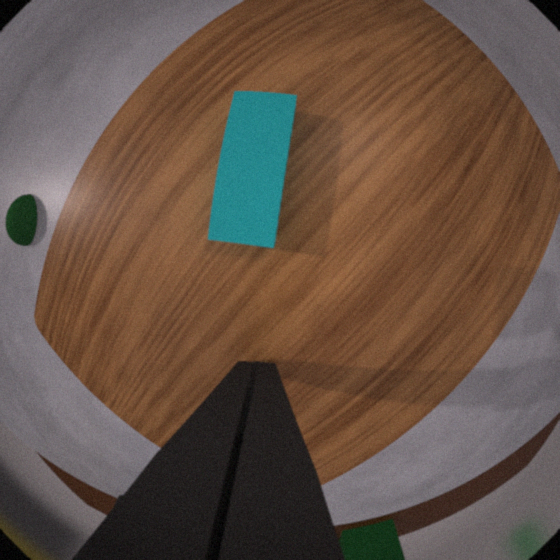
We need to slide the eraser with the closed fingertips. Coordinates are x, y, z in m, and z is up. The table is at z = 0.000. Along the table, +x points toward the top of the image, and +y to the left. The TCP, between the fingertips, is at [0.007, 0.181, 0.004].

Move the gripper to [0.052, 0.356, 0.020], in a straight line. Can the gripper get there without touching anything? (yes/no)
yes
